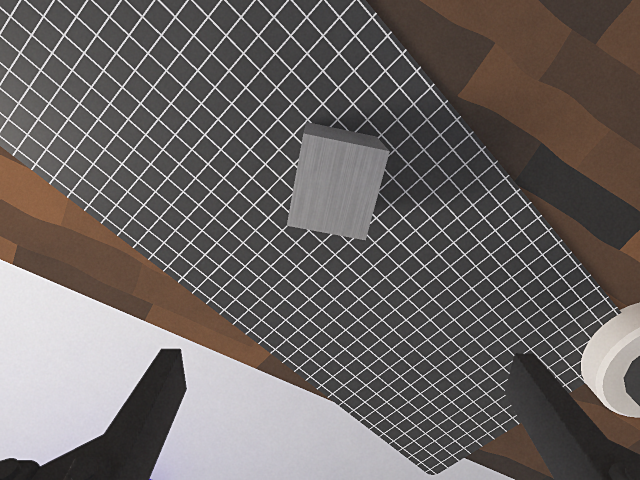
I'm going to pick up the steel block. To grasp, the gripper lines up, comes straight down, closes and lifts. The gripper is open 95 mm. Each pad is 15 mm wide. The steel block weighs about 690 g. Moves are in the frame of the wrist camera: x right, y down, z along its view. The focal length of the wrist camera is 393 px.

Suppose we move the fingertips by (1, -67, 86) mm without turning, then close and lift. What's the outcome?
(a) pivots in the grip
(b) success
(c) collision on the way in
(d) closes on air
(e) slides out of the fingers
b

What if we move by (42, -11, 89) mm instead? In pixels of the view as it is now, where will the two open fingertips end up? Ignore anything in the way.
(324, 291) and (507, 294)

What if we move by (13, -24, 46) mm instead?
(254, 274) and (485, 278)

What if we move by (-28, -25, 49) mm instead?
(158, 271) and (386, 274)

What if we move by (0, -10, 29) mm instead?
(211, 317) and (471, 320)
